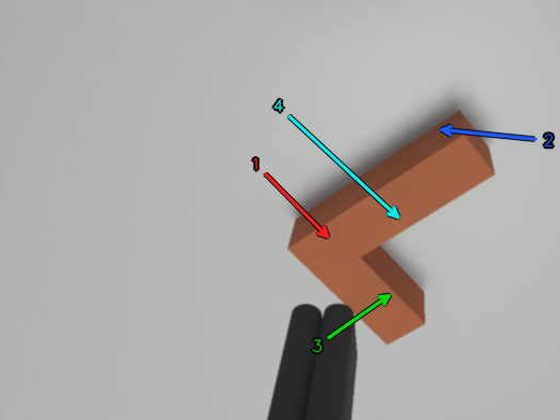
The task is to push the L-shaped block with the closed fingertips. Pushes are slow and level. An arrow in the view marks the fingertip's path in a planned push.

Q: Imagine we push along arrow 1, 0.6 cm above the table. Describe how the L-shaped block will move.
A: It slides, and turns counterclockwise by about 20° (seen from above).
